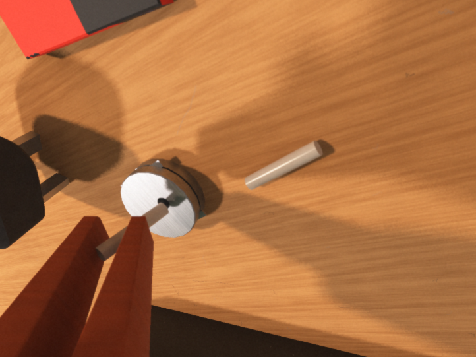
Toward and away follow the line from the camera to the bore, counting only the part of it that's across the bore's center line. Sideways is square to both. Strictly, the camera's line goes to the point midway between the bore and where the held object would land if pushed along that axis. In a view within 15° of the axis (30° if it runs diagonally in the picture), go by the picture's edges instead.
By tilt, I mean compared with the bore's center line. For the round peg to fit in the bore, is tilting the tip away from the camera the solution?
Yes
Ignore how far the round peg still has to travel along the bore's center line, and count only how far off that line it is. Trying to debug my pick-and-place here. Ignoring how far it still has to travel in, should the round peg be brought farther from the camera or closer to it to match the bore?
Farther
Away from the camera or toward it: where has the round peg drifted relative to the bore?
Toward it
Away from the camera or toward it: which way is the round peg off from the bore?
toward
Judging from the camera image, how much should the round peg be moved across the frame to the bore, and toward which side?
1 mm toward the left
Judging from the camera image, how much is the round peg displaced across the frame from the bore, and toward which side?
1 mm toward the right
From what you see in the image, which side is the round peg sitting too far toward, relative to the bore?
The right
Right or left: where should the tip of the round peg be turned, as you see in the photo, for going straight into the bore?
left
